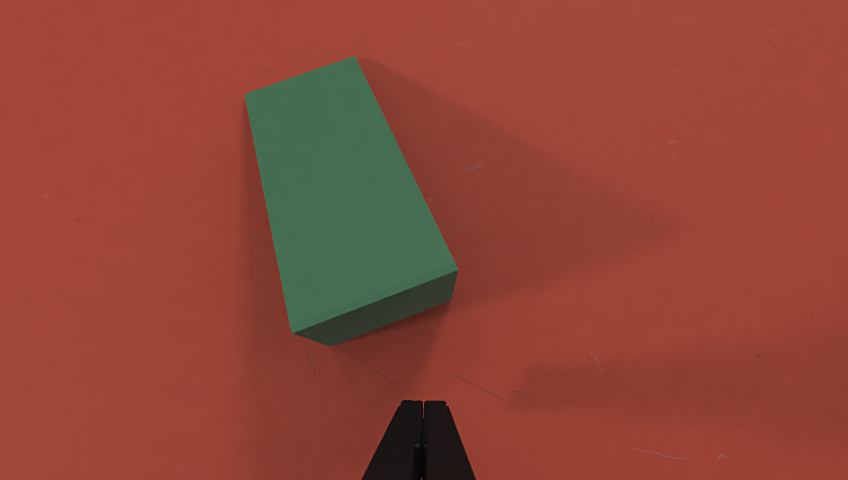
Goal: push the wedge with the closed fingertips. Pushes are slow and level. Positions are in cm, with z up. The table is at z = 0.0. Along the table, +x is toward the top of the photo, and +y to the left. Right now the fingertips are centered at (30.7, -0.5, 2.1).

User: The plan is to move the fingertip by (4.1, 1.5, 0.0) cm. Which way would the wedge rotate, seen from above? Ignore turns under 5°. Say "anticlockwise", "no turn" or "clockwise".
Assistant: no turn

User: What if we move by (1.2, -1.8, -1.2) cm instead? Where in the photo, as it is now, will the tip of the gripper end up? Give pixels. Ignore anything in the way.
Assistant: (484, 377)

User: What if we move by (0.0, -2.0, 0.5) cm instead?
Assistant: (498, 423)

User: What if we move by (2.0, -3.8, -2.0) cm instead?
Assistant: (546, 351)

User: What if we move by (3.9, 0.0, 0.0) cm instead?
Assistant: (423, 280)

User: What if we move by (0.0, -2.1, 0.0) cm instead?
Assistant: (501, 422)
